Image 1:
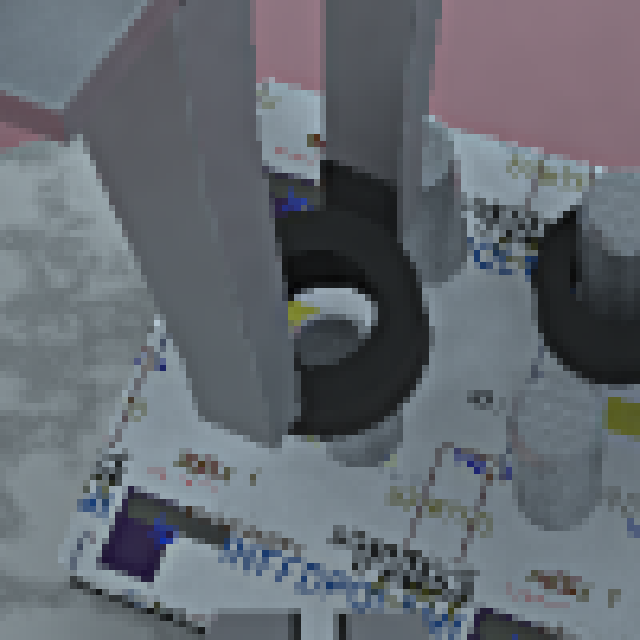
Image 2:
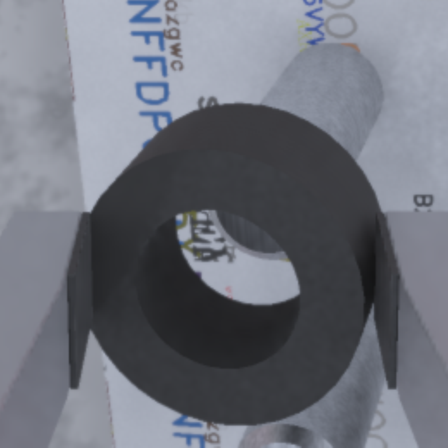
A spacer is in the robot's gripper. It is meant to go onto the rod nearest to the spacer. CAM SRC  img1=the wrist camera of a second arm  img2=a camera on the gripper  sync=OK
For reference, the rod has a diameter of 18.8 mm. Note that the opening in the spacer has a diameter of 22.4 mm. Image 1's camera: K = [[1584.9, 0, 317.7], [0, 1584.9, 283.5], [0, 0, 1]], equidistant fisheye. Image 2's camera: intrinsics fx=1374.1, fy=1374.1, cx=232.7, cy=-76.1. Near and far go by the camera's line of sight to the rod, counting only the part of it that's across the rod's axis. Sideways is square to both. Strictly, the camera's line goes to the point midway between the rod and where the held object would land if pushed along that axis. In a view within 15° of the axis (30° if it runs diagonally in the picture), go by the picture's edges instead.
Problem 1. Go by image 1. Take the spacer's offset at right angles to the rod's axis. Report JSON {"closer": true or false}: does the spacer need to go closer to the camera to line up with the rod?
{"closer": false}
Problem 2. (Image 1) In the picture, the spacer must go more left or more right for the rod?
More left
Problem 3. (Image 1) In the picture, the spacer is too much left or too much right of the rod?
Too much right
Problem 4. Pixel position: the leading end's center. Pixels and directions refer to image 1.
(328,341)
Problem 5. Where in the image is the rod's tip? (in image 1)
(328,351)
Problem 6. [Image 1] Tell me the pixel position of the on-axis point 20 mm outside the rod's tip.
(312,314)
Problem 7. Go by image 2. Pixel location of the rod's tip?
(262,206)
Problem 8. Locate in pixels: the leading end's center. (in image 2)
(251,231)
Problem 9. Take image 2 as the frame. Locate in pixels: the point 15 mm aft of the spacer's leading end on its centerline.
(222,279)
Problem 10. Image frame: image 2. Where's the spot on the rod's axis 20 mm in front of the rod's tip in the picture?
(226,267)
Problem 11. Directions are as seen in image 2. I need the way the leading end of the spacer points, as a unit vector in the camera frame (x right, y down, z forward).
[0.27, -0.21, 0.94]
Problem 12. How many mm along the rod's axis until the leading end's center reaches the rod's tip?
6.6 mm
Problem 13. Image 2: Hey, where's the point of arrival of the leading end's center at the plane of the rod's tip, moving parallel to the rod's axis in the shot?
(262,213)
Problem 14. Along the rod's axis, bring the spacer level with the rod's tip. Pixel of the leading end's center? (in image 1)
(333,353)
